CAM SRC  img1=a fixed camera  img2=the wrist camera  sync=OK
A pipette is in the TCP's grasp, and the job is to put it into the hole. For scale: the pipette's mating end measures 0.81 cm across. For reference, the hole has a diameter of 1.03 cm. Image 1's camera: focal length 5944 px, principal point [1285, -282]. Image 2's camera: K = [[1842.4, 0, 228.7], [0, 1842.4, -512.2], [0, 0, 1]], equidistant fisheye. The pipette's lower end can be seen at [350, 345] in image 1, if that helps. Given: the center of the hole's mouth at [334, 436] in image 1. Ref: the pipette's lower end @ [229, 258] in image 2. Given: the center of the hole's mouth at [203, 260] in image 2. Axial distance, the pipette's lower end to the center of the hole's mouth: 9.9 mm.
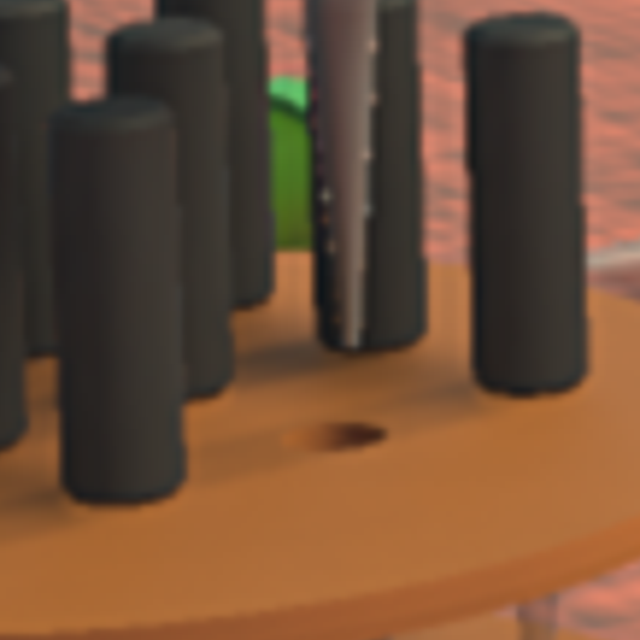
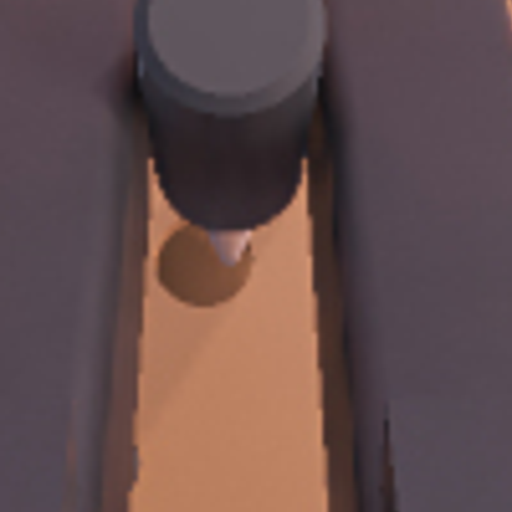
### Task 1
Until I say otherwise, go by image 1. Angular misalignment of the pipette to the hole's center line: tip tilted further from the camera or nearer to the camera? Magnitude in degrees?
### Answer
0°
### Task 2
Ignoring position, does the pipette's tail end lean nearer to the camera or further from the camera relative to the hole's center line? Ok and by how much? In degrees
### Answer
0°
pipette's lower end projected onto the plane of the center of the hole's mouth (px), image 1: [353, 443]
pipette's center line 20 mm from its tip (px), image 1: [343, 145]
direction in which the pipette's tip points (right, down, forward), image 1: [0.01, 0.99, 0.16]
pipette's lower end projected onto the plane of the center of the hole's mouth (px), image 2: [229, 276]
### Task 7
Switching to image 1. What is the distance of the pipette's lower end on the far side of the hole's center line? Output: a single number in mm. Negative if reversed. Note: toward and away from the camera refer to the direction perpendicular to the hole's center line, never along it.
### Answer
-2.7
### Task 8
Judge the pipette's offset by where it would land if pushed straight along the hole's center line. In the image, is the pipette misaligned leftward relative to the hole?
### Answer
No
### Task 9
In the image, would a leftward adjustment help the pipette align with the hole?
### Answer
Yes
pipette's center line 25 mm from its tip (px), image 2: [229, 203]
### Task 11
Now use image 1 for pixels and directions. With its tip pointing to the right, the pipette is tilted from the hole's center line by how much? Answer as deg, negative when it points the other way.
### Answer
0
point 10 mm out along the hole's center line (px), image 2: [201, 241]
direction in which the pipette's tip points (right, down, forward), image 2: [0.00, 0.58, 0.82]
